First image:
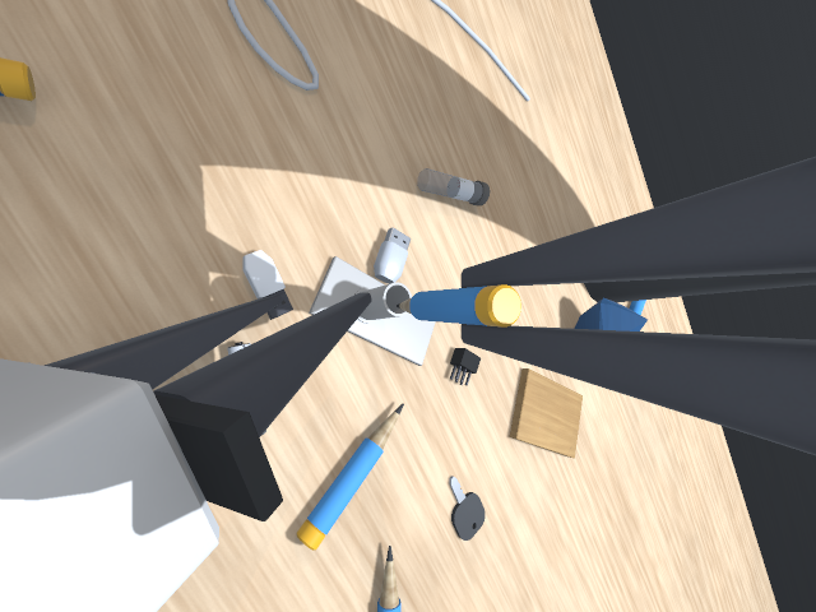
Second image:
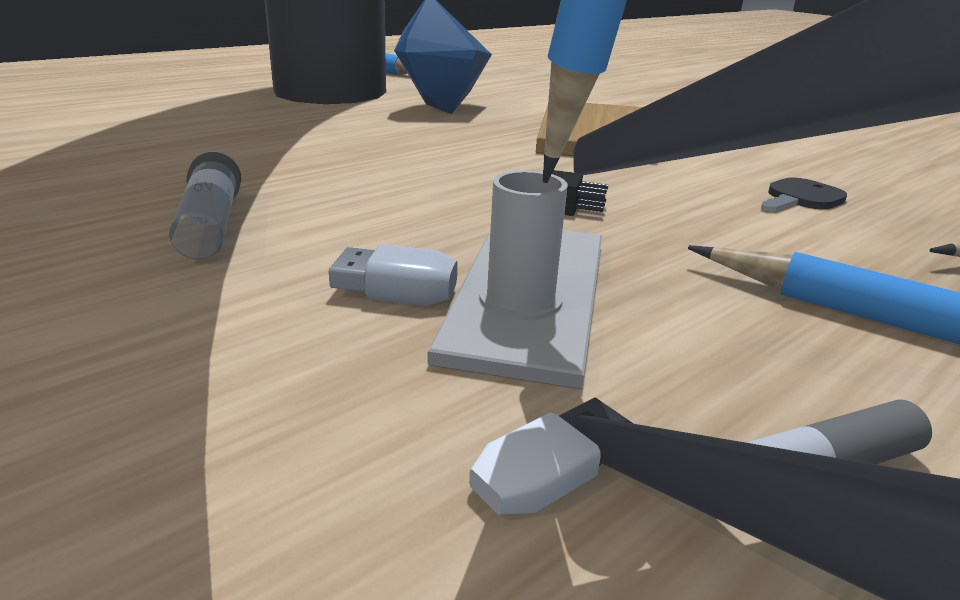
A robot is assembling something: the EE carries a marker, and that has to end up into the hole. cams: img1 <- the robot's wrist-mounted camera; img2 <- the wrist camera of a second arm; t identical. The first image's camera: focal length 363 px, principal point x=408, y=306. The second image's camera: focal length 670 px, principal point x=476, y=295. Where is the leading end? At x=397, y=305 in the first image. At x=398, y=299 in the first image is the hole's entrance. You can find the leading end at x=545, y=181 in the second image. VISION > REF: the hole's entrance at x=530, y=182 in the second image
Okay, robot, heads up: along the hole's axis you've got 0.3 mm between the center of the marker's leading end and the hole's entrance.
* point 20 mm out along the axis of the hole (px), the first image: x=420, y=294
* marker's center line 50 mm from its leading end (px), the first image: x=446, y=305
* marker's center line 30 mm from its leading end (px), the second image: x=577, y=59
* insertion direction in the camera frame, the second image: [-0.04, 0.88, 0.48]
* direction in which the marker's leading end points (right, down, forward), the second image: [-0.17, 0.78, 0.60]
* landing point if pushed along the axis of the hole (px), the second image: x=545, y=182
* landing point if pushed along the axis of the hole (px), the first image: x=397, y=306

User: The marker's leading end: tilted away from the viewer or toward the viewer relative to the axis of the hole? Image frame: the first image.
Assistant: away

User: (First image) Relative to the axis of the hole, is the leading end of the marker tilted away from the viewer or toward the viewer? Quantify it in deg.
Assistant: away, 11°

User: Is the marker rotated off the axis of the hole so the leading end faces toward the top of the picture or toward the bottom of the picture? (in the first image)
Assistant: up

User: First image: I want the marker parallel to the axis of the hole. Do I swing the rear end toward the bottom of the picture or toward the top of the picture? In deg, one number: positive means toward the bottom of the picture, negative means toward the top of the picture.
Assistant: -4

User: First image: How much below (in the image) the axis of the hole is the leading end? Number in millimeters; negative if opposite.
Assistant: +3.3

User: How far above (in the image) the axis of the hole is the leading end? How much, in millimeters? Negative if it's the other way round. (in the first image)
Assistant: -3.3
